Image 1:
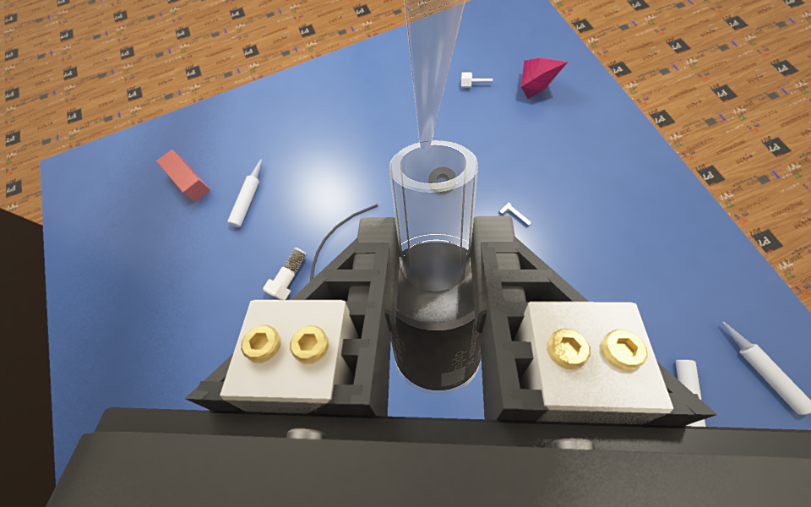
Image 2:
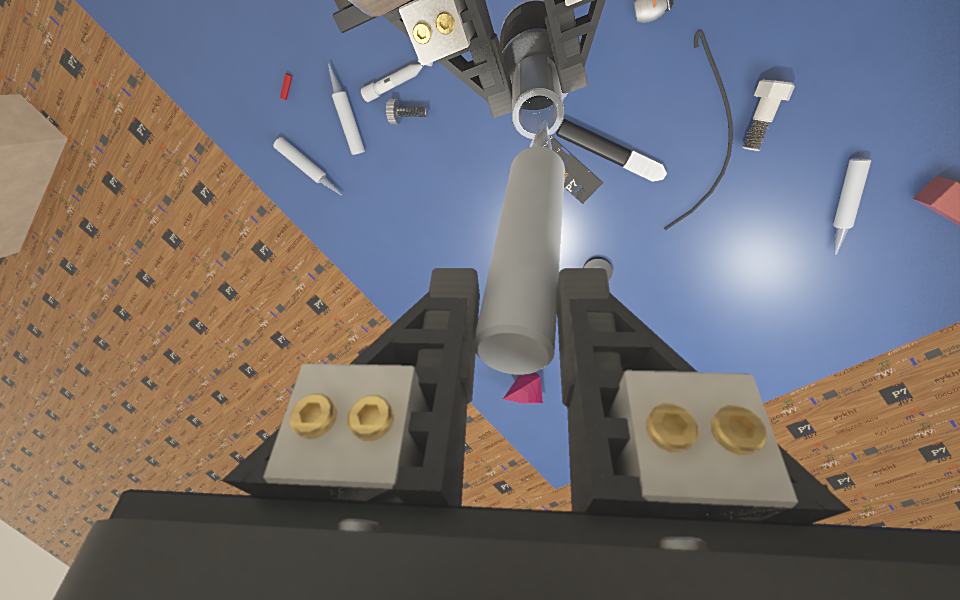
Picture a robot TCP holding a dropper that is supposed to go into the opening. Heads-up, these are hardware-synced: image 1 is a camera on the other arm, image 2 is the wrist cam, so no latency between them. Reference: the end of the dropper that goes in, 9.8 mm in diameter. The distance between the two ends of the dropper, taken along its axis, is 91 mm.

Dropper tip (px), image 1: x=425, y=146
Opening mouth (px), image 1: x=432, y=162
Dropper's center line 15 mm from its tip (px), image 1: x=430, y=63
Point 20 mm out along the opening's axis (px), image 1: x=430, y=47
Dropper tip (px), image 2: x=544, y=122
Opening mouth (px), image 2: x=537, y=115
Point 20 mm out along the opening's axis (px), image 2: x=539, y=146
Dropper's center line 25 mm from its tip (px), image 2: x=538, y=163
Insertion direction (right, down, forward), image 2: [0.06, -0.74, 0.67]
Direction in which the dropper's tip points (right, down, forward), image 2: [0.16, -0.74, 0.66]
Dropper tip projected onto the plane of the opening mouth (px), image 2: x=543, y=119
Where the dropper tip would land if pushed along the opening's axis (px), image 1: x=425, y=157
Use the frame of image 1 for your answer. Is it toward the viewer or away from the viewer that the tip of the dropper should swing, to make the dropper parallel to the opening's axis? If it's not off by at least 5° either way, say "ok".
ok
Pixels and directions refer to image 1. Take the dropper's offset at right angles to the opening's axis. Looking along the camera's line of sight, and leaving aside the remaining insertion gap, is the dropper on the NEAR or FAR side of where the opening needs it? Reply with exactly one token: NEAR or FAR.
FAR
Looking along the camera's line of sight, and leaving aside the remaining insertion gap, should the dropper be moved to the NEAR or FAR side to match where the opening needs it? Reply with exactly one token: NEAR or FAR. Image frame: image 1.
NEAR
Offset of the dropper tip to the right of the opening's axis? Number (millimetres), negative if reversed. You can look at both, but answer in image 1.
-1
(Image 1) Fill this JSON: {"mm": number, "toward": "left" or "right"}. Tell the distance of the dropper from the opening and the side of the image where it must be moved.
{"mm": 1, "toward": "right"}
